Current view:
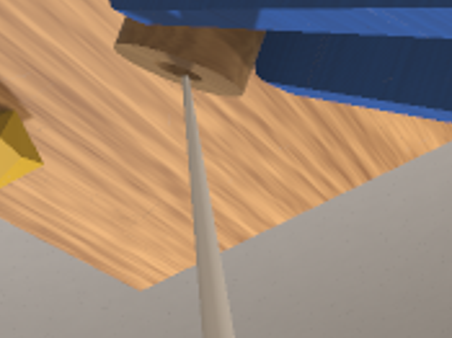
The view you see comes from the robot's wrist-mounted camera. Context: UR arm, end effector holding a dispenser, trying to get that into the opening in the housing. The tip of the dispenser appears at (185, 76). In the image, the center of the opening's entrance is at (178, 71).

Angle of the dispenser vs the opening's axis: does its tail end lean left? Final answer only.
no

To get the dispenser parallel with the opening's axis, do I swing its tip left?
no

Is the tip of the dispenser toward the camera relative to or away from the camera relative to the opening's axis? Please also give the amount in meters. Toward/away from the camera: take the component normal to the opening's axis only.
Hard to tell from this view: probably between 0.0080 m toward and 0.0020 m away. A closer look or another angle would help.

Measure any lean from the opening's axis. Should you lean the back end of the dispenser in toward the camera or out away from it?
toward

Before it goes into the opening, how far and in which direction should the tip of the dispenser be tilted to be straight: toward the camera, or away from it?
13° away from the camera

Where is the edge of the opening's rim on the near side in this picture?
(180, 66)

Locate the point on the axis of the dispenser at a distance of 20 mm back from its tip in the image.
(201, 203)

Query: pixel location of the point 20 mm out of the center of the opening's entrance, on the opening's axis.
(132, 193)

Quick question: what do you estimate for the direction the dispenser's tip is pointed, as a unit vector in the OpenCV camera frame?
[-0.13, -0.99, -0.01]

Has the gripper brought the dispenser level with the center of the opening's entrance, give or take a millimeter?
yes

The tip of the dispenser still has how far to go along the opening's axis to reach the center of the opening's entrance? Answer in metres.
0.0004 m

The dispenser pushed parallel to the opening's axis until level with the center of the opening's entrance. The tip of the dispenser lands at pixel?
(186, 73)
